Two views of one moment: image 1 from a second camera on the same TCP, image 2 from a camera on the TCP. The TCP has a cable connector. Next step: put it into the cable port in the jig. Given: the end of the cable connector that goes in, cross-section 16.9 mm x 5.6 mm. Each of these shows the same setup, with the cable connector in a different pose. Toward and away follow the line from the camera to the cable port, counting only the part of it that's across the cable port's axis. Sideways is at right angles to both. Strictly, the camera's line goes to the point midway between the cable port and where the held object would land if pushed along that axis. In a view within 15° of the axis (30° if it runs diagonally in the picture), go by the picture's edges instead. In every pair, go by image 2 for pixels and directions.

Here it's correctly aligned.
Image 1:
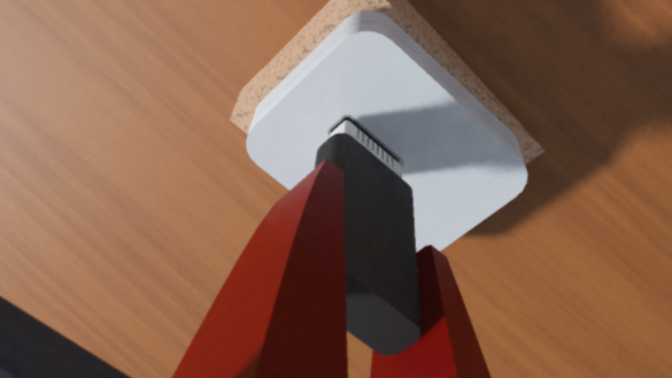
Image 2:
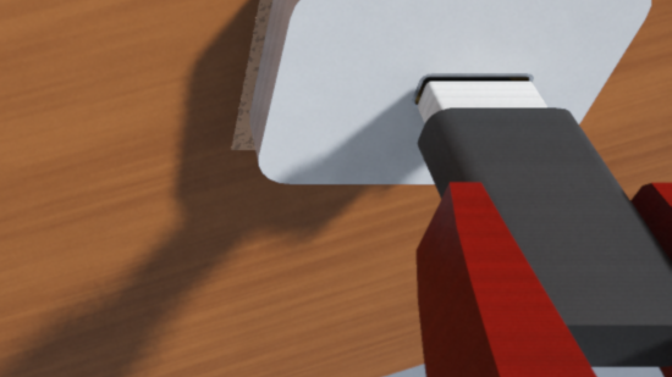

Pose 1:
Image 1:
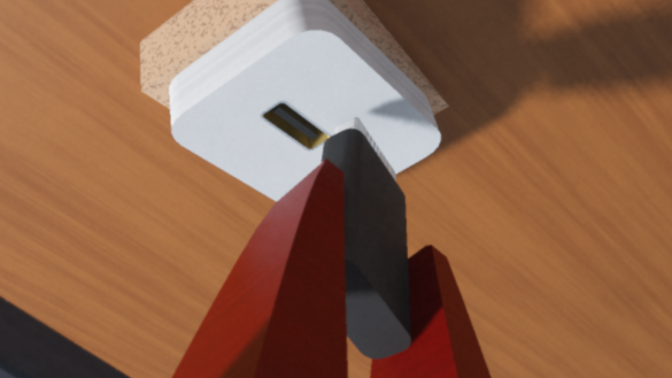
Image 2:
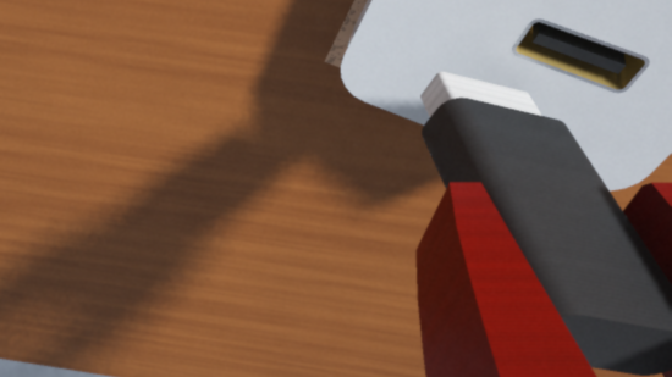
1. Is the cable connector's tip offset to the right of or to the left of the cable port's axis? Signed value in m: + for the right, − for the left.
-0.0144

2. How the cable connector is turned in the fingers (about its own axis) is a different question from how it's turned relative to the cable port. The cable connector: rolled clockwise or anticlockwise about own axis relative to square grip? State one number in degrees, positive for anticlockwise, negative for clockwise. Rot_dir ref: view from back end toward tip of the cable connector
-15

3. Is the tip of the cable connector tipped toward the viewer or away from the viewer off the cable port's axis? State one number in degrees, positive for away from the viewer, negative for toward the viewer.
-12

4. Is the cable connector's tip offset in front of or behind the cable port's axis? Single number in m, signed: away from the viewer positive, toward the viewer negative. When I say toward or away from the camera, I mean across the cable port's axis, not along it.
0.0023

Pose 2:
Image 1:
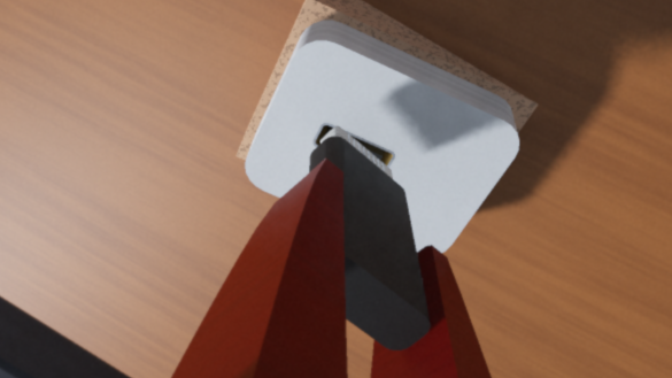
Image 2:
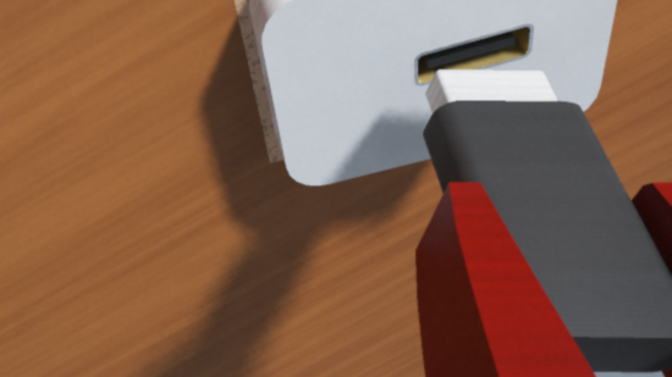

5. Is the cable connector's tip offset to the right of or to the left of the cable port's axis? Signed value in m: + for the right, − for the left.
-0.0009

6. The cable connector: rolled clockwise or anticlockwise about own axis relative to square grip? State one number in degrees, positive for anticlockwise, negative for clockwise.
0

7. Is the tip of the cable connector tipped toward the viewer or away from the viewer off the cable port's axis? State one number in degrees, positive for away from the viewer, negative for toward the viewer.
-3

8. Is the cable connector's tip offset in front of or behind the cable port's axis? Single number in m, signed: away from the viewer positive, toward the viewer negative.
0.0014
